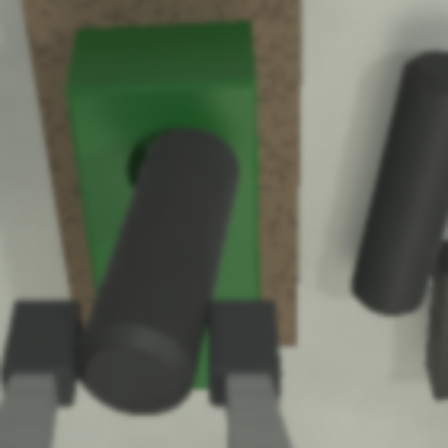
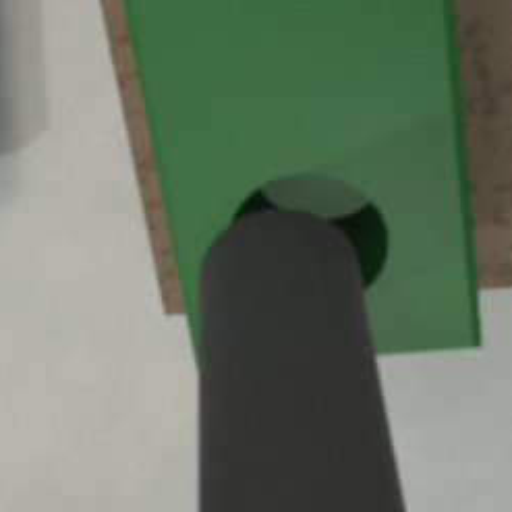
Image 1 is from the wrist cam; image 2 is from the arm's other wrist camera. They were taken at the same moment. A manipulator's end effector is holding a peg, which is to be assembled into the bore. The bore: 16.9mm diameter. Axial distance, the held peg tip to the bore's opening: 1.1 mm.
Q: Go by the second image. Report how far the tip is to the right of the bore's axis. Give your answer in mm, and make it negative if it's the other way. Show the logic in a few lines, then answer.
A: Tip at (277, 266), bore at (308, 243)
Gap along the axis ≈ 1.1 mm
Pushed straight in, it lands at (278, 259)
Its miss has a component of 27.2 px to the left
Scale that way ≈ 9.54 px/mm
Offset = 27.2 / 9.54 = 2.9 mm
=> -2.9

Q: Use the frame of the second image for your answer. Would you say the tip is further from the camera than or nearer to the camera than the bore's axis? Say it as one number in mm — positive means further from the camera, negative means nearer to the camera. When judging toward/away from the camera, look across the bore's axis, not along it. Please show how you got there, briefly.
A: The second image: tip at (277, 266), bore at (308, 243)
The first image: tip at (194, 164), bore at (175, 171)
Let g be the gap along the axis, d the offset away from the second image's camera, and s the offset to the right in the second image
s ≈ -2.9 mm
In the second image it looks 2.7 mm out along the axis: 0.56 g + 0.83 d + 0.02 s = 2.7
In the first image it looks -1.2 mm out along the axis: 0.52 g - 0.84 d - 0.14 s = -1.2
Solving: g = 1.1 mm, d = 2.6 mm
=> 2.6

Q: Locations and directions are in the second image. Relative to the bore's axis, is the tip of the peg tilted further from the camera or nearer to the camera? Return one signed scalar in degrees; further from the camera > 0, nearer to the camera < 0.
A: 2

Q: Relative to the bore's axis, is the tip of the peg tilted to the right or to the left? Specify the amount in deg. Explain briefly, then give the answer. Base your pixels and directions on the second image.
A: Tip at (277, 266)
30 mm back along its center line: (297, 469)
If it were straight, that would be at (243, 475)
The difference has a component of 53.3 px to the right
At about 11.98 px/mm, that's 53.3 / 11.98 = 4.4 mm
Its tail end leans asin(4.4 / 30) = 8° that way, so its tip points to the left
=> left, 8°
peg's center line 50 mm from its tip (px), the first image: (139, 354)
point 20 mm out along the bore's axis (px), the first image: (173, 237)
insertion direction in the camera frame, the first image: [0.00, -0.66, 0.75]
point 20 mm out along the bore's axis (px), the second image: (292, 367)
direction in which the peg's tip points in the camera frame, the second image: [-0.18, -0.40, 0.90]
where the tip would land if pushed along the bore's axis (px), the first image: (194, 161)

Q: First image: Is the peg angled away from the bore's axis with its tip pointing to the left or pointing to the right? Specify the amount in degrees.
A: right, 9°

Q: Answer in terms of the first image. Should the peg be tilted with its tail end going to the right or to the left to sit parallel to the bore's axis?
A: right
